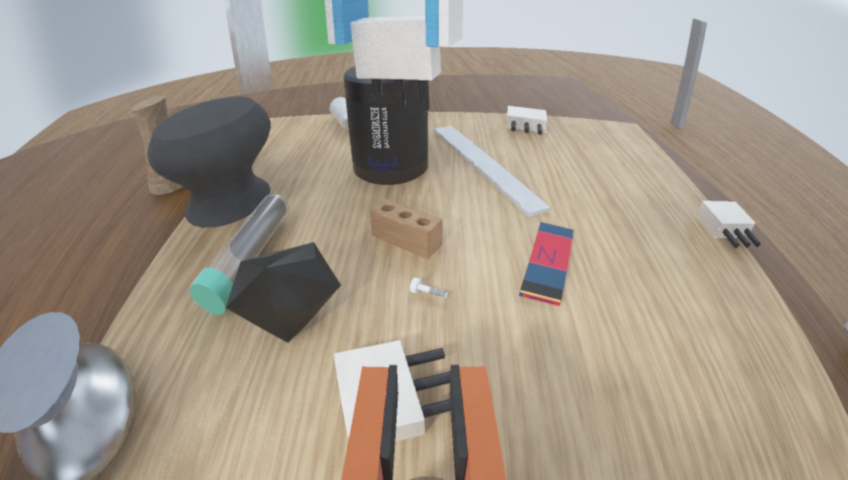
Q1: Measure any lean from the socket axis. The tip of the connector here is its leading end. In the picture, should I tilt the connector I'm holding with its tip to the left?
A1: Yes

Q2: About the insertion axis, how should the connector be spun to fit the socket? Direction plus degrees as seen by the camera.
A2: CW 14°

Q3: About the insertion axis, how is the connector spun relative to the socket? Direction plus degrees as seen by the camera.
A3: CCW 14°

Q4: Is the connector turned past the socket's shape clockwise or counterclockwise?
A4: counterclockwise

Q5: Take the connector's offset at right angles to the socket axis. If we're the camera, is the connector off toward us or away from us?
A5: away from us

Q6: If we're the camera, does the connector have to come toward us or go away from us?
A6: toward us

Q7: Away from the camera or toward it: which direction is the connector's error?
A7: Away from the camera.
